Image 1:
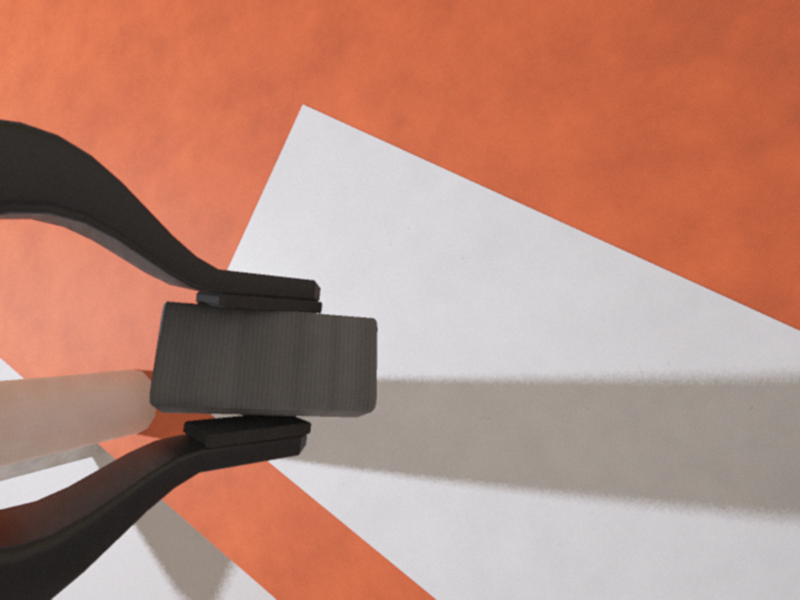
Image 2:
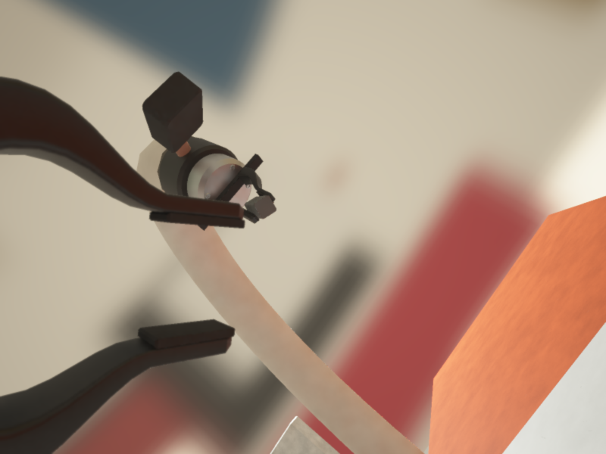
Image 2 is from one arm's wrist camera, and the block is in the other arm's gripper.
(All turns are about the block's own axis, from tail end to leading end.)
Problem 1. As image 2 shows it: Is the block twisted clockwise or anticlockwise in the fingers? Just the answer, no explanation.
clockwise
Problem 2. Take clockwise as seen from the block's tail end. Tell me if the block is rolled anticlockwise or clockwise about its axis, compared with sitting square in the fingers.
anticlockwise
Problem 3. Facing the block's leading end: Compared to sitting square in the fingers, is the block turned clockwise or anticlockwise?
clockwise
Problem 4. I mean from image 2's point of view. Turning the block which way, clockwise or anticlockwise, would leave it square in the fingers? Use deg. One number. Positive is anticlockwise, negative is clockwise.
18
